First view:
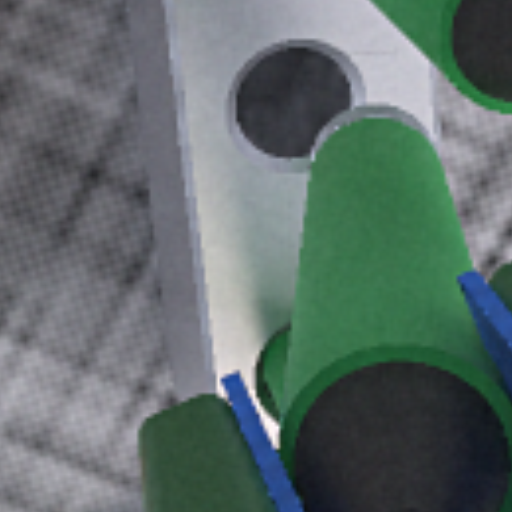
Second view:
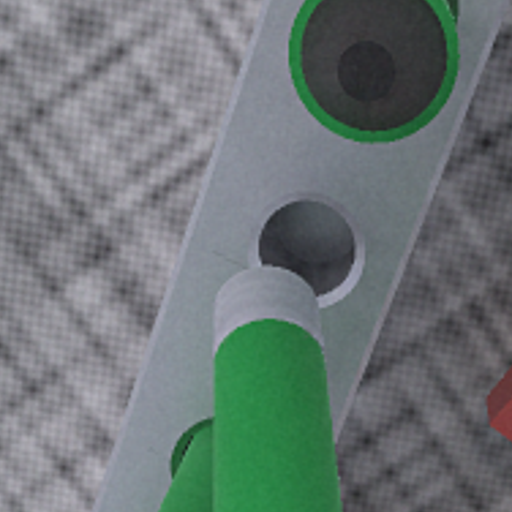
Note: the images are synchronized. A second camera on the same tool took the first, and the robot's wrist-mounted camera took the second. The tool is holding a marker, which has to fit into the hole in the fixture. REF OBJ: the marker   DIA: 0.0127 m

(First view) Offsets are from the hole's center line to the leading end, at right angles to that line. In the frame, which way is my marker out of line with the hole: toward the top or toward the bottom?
top
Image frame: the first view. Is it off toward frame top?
Yes
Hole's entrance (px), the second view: [306, 251]
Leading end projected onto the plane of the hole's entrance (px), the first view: [312, 84]
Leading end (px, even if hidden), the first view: [374, 164]
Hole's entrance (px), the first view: [296, 107]
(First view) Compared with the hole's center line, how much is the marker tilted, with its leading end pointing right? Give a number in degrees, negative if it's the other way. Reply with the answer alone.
14
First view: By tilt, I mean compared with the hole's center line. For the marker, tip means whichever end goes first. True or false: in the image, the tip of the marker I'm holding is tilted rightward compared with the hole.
True
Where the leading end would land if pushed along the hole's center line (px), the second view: [286, 262]
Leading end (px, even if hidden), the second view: [266, 309]
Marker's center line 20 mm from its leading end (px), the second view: [271, 399]
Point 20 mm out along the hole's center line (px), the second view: [294, 282]
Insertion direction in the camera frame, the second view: [0.03, -0.37, 0.93]
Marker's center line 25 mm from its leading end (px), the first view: [377, 200]
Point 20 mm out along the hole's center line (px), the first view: [336, 162]
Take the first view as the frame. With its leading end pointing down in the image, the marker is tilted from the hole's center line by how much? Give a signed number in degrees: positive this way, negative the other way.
10
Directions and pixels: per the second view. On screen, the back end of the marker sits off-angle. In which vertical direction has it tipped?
Down
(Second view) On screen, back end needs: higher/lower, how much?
Higher, 16°
